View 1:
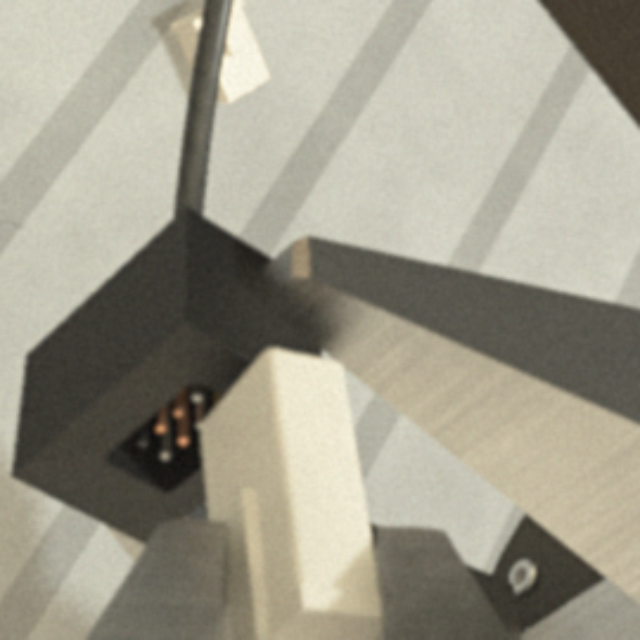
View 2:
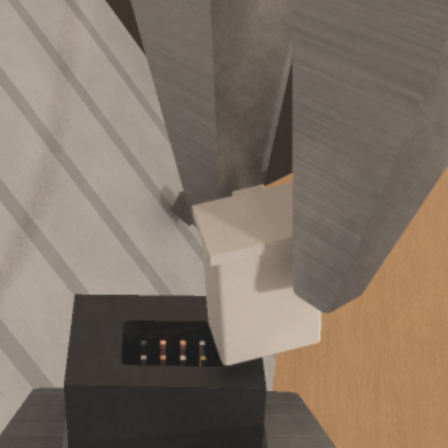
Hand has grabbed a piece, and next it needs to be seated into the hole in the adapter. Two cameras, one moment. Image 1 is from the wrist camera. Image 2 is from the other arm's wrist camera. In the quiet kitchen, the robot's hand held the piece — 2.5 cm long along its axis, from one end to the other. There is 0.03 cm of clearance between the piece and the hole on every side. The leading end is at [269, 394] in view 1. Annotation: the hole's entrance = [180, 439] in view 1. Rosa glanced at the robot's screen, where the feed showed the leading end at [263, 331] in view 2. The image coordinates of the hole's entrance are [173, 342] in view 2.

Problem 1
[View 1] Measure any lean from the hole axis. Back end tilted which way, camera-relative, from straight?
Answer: Away from the camera.
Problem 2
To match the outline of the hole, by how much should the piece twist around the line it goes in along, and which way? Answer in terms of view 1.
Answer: Clockwise, 13°.
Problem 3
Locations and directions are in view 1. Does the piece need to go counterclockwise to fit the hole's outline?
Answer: No
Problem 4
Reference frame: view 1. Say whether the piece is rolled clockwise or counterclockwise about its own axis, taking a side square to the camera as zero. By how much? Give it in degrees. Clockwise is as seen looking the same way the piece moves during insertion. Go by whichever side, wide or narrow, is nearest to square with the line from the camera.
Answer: 32° clockwise
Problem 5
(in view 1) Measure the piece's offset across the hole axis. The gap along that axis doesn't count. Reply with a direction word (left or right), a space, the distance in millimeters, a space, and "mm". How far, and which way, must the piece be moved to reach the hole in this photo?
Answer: left 9 mm
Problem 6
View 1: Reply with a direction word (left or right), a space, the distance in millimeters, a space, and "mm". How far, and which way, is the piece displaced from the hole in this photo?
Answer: right 9 mm
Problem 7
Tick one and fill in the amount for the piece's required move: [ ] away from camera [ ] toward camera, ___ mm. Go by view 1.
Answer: Away from camera, 10 mm
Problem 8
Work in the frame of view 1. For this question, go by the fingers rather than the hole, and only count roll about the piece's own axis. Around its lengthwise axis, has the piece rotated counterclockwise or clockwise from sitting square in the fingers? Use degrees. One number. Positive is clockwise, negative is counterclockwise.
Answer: +28
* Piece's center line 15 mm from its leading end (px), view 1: [288, 540]
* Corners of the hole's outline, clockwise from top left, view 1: [100, 459], [194, 379], [263, 418], [168, 495]
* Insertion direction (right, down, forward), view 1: [-0.01, -0.54, 0.84]
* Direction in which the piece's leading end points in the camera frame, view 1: [-0.09, -0.67, 0.74]
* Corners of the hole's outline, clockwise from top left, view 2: [123, 320], [222, 321], [226, 366], [120, 365]
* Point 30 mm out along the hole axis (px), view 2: [173, 182]
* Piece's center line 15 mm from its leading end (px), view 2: [262, 266]
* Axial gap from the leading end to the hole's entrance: 3 mm
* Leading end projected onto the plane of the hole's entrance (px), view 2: [262, 346]
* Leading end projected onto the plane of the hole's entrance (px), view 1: [268, 370]
